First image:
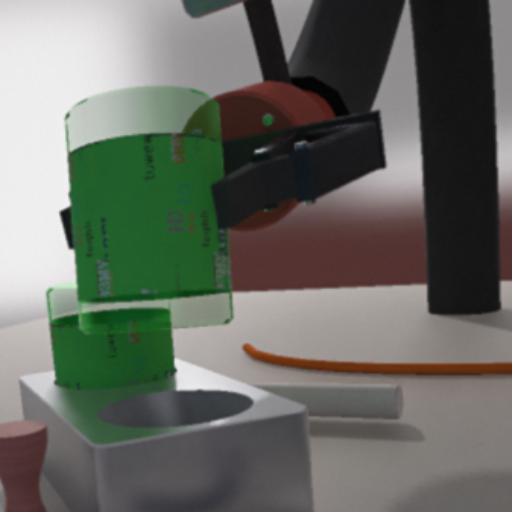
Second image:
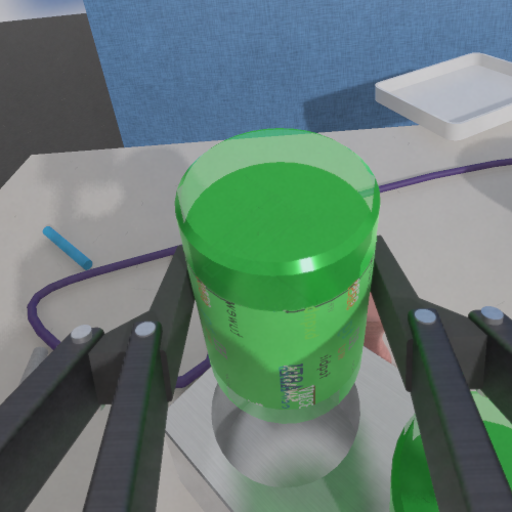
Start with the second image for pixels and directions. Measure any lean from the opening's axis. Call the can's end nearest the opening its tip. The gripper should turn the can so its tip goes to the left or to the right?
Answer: So the tip goes to the right.
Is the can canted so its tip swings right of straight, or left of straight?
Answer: Left
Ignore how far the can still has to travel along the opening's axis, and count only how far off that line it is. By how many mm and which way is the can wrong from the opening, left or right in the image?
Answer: 3.0 mm right
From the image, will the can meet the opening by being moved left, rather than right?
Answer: Yes
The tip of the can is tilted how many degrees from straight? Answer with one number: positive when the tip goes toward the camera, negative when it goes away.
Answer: -8°
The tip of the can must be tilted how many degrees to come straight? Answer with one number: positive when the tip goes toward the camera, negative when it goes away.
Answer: +8°
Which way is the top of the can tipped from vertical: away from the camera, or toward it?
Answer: toward
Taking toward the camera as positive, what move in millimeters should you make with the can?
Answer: 3.2 mm
